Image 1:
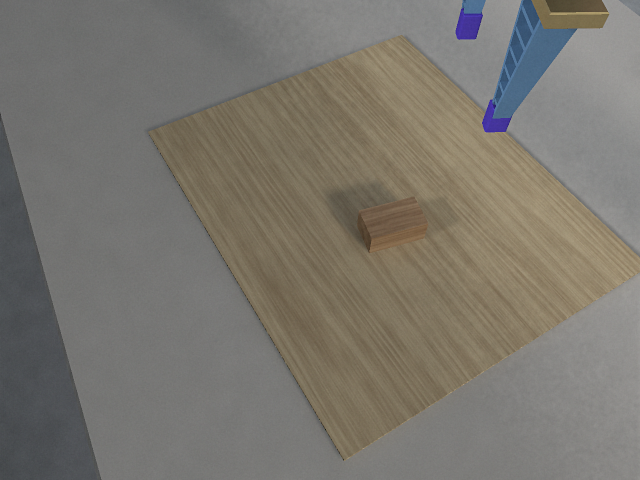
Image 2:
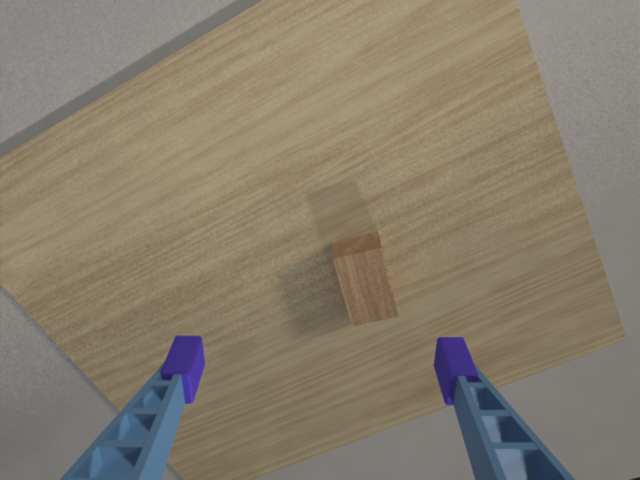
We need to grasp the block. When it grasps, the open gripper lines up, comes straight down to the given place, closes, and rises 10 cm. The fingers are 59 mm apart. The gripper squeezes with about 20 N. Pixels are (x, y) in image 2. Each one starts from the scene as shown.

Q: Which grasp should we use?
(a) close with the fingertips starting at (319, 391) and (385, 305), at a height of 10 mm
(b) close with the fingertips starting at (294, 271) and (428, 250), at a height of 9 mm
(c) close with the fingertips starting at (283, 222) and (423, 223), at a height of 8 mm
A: (b)
